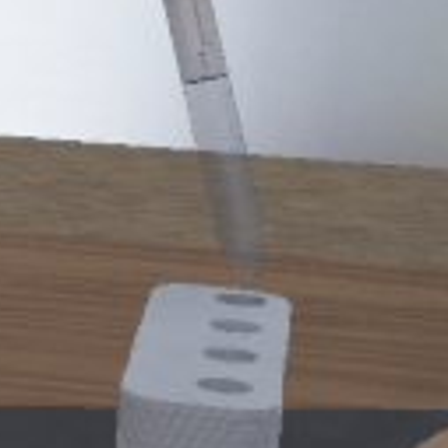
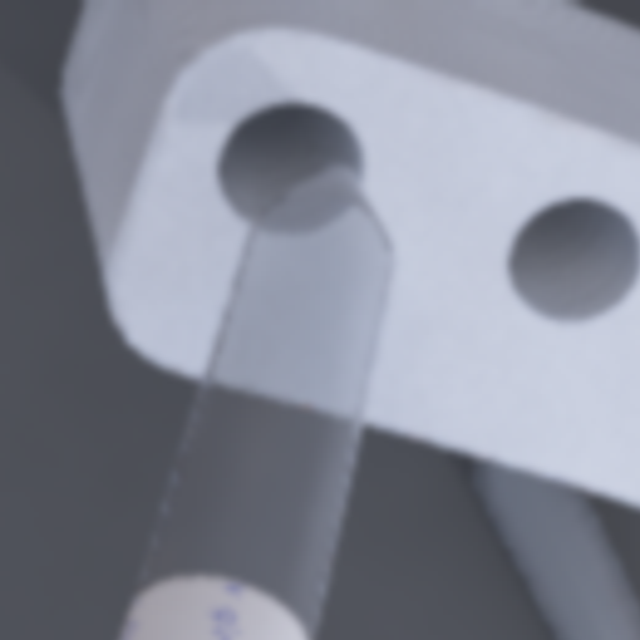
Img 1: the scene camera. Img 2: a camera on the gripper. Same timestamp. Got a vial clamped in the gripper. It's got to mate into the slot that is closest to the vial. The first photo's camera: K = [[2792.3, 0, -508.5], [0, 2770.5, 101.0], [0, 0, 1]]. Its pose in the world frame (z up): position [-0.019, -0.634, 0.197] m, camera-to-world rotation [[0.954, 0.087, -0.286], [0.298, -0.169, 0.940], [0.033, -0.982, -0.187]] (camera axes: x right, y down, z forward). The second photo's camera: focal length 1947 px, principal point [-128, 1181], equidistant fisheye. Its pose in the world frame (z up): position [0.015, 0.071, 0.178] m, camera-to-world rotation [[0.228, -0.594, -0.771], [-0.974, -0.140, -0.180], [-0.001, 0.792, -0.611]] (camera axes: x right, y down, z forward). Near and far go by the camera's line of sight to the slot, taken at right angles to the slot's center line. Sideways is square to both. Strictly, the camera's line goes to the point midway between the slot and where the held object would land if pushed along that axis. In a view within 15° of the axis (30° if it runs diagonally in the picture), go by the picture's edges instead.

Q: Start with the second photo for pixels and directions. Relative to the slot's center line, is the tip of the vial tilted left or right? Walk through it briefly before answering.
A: Tip at [339, 179]
30 mm back along its center line: [274, 432]
If it were straight, that would be at [428, 363]
The difference has a component of 170.8 px left
At about 15.18 px/mm, that's 170.8 / 15.18 = 11.3 mm
Its back end leans asin(11.3 / 30) = 22° that way, so its tip points right
=> Right
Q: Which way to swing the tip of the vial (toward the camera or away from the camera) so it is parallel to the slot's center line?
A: Away
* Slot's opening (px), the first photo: [241, 300]
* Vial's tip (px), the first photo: [251, 282]
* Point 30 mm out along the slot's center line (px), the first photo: [252, 176]
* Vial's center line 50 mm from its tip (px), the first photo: [204, 75]
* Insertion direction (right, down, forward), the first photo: [-0.03, 0.98, 0.19]
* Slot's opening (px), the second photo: [291, 169]
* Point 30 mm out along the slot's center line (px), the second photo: [369, 343]
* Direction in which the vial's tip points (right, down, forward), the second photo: [0.29, -0.88, 0.37]
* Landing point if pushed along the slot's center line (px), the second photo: [326, 155]
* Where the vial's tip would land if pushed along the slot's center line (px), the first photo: [249, 303]
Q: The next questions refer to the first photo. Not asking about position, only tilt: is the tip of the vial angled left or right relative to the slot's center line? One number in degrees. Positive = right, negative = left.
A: 17
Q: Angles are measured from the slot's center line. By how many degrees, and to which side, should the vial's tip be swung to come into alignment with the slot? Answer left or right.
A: 17 degrees, left
